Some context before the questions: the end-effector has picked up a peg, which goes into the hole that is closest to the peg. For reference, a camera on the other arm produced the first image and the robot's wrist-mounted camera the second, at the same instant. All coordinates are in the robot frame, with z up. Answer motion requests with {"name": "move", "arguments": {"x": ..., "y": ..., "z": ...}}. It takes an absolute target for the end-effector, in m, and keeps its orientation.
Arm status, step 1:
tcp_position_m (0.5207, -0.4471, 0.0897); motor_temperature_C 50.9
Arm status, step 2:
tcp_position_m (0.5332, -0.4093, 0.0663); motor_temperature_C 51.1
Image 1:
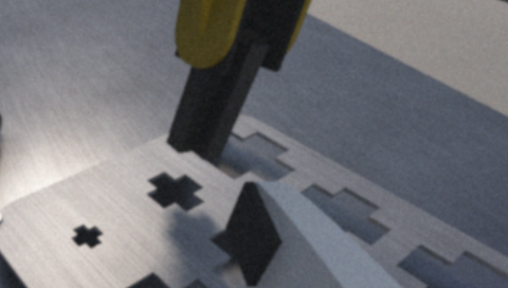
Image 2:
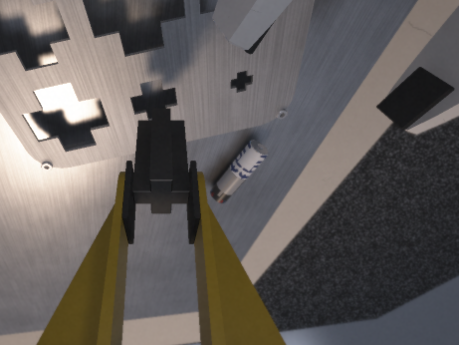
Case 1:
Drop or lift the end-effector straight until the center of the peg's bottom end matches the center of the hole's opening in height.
{"name": "move", "arguments": {"x": 0.5332, "y": -0.4093, "z": 0.0430}}

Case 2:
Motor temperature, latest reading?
51.1 C
